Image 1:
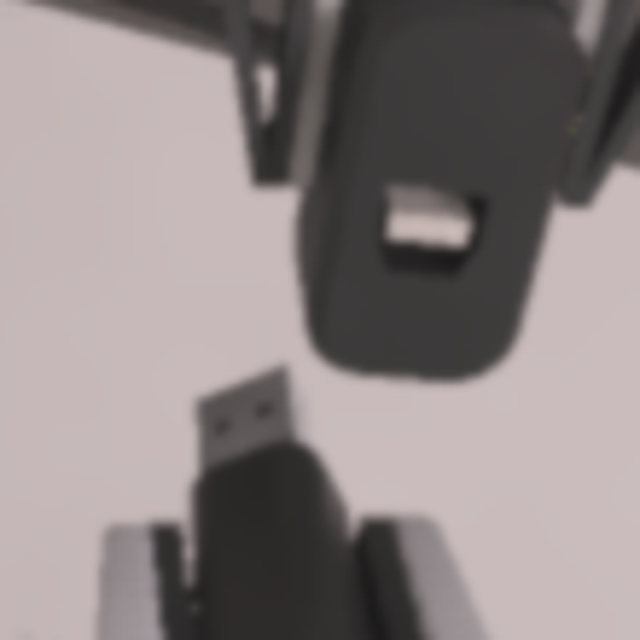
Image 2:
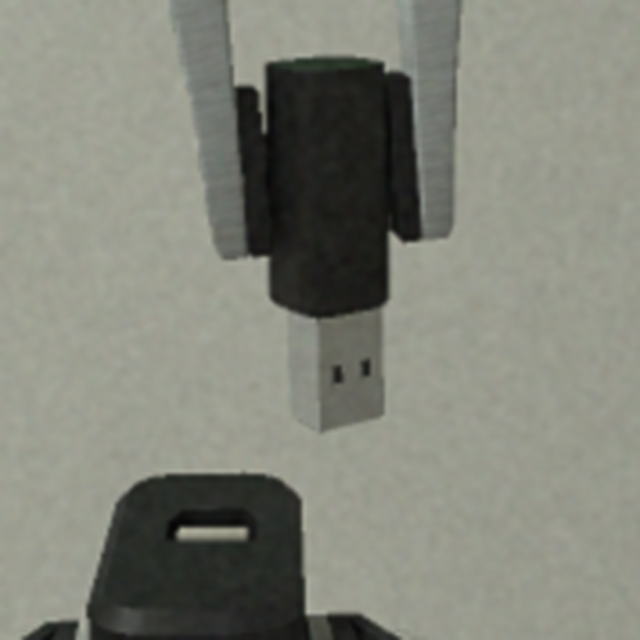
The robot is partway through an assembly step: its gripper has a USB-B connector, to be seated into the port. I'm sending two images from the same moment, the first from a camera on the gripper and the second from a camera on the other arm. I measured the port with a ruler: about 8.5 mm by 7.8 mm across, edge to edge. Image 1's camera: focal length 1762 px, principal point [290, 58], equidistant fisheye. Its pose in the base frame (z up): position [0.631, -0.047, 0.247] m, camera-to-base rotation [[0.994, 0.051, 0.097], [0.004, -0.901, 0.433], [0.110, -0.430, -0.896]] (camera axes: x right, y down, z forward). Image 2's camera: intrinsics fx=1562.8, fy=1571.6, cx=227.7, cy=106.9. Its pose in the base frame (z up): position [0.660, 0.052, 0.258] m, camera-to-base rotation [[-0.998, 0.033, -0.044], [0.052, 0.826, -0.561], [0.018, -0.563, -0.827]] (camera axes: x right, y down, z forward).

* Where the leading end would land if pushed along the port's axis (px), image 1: [255, 377]
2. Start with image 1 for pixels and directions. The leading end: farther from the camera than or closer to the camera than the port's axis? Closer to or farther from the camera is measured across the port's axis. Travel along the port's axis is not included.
Farther
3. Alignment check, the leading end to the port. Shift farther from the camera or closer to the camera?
Closer
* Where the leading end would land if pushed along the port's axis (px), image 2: [332, 466]
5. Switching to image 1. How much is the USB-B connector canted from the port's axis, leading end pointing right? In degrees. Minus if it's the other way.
-1
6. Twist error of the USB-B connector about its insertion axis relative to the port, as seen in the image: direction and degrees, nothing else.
counterclockwise 33°
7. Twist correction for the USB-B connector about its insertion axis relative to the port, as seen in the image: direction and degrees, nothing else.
clockwise 33°
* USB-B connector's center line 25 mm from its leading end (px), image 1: [280, 609]
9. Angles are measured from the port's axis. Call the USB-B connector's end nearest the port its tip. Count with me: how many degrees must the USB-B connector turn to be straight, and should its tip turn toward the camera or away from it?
2 degrees, toward the camera.
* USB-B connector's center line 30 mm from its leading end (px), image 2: [325, 126]
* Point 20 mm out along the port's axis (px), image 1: [468, 372]
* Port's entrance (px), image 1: [429, 233]
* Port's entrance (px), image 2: [212, 524]
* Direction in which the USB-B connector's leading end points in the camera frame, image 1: [-0.08, -0.37, 0.93]
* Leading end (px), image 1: [258, 413]
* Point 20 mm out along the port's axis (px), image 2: [206, 314]
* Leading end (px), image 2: [331, 416]
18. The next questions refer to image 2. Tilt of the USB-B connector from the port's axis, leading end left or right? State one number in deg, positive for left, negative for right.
0
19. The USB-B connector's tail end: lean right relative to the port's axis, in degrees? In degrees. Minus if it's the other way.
0
